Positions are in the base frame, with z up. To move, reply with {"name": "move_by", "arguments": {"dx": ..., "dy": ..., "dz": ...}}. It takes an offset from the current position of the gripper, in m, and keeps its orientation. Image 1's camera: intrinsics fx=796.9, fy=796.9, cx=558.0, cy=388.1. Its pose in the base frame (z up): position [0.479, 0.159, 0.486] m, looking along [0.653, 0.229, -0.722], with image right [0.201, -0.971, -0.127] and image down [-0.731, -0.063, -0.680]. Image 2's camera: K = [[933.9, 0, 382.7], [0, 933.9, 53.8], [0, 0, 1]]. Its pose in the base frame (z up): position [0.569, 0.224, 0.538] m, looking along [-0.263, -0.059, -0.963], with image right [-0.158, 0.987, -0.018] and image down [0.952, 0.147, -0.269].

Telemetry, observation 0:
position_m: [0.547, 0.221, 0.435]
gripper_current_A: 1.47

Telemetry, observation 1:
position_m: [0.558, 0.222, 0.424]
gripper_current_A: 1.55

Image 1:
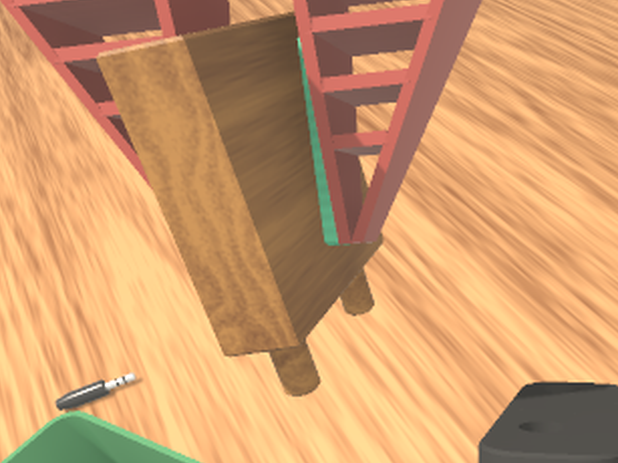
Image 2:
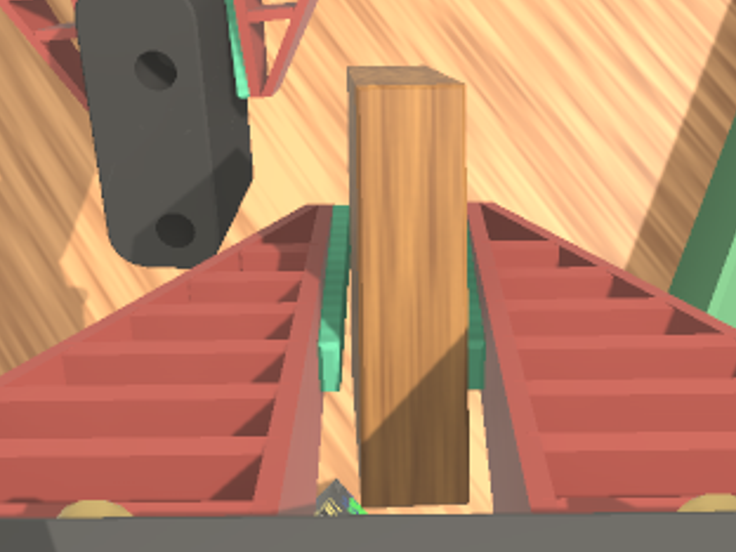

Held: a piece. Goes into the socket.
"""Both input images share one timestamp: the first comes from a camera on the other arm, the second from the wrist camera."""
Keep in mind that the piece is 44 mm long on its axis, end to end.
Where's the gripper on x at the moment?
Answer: 0.558
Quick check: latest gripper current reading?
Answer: 1.55 A
